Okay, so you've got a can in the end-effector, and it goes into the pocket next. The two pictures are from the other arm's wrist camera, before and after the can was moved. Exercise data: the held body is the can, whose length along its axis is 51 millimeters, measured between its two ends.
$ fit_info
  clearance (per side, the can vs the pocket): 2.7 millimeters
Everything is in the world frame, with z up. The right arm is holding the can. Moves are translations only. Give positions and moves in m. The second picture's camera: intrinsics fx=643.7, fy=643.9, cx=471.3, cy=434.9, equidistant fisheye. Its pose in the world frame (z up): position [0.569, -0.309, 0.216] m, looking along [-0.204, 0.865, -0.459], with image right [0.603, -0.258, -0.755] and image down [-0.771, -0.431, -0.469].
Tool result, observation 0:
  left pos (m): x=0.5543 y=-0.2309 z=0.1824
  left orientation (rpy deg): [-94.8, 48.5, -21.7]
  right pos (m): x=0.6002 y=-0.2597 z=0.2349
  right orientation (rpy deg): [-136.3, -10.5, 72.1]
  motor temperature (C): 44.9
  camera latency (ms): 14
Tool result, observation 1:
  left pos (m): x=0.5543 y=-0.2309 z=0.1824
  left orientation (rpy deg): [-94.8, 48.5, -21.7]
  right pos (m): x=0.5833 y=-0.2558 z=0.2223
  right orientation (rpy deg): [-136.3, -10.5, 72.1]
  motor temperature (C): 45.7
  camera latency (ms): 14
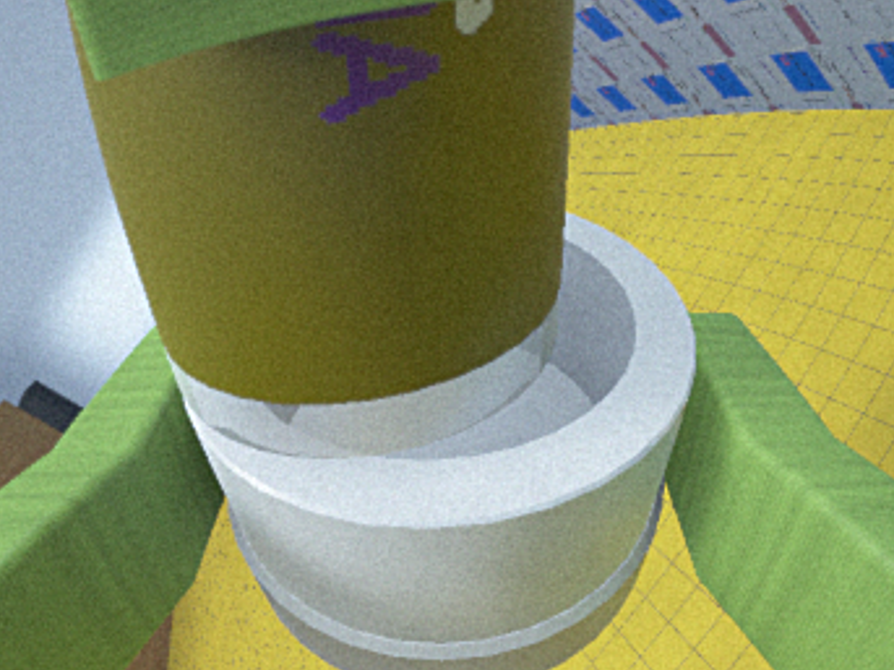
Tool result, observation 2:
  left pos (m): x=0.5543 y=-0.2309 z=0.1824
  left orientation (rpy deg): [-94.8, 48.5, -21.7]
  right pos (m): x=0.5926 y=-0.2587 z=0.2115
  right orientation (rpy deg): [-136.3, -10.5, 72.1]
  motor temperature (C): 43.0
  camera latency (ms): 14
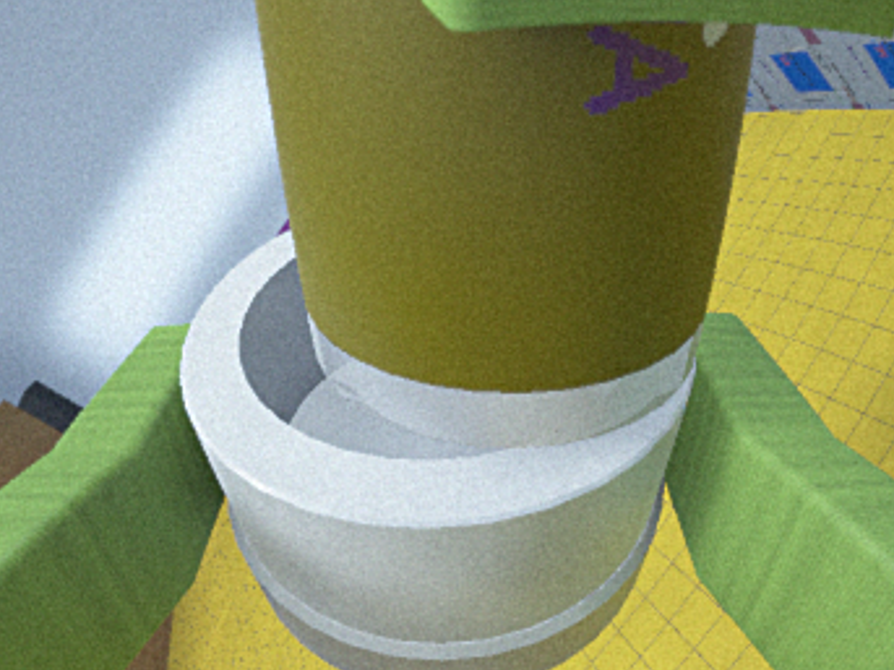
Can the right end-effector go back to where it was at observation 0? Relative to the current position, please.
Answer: x=0.0076 y=-0.0010 z=0.0234
